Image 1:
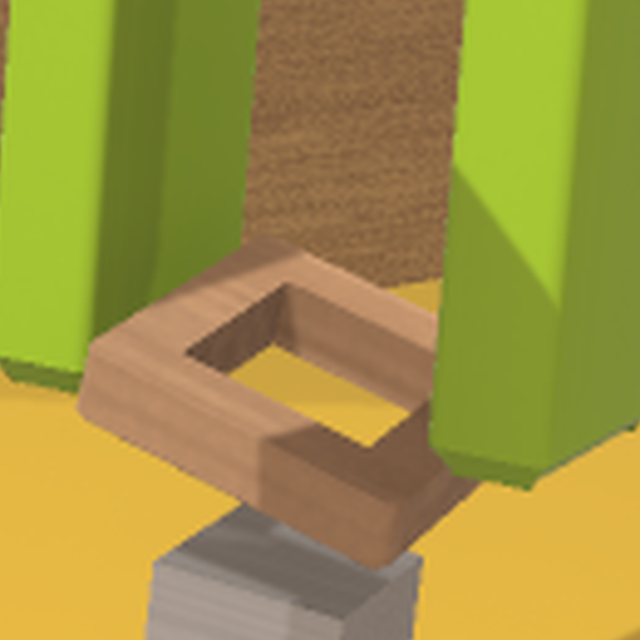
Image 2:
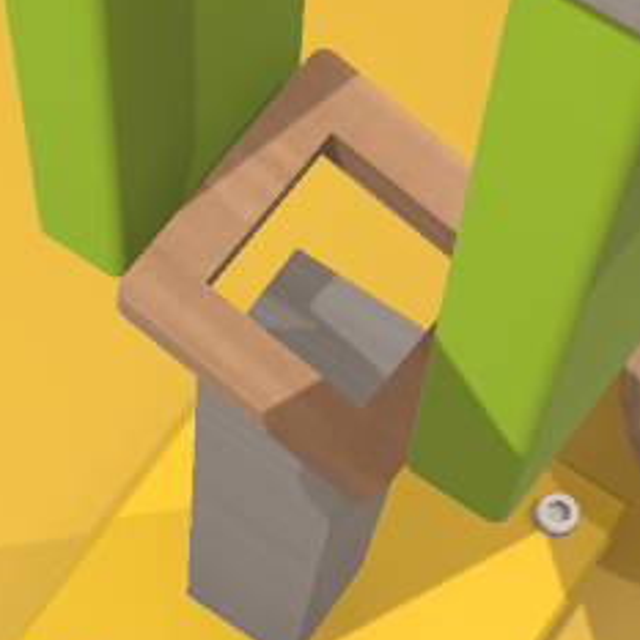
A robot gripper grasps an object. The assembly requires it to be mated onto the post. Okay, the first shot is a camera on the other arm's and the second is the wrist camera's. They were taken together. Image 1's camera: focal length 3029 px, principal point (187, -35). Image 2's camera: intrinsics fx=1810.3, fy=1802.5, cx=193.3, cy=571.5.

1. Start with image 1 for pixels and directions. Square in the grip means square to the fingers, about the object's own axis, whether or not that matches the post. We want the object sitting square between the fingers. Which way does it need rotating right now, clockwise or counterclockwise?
It needs rotating counterclockwise, by 3°.
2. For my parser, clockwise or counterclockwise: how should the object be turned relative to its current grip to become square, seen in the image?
counterclockwise
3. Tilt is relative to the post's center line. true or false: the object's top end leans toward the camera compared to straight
true
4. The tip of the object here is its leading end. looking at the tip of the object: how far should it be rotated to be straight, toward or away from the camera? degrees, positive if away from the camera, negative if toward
-11°
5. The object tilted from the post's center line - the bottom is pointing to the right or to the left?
left
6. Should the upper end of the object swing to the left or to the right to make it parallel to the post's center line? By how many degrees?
6° left
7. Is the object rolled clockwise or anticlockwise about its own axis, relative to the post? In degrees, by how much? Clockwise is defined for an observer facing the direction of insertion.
3° clockwise
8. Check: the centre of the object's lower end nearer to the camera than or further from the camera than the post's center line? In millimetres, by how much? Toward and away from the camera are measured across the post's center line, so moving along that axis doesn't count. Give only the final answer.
1.6 mm further
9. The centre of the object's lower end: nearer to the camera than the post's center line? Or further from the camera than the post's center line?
further
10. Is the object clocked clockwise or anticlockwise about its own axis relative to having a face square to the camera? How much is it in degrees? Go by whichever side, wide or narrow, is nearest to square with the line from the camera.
22° clockwise
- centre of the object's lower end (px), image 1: (309, 425)
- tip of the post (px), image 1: (290, 558)
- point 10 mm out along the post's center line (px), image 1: (312, 390)
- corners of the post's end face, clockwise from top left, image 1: (153, 561), (243, 501), (423, 555), (342, 620)
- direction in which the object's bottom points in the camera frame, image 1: [-0.20, 0.90, 0.39]
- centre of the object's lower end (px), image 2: (336, 287)
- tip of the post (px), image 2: (320, 358)
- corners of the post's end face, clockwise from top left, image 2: (296, 247), (441, 339), (344, 473), (197, 376)
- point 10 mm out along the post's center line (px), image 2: (333, 290)
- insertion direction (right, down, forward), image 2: [-0.02, 0.30, 0.95]
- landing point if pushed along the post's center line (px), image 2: (326, 337)
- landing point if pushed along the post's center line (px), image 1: (293, 548)
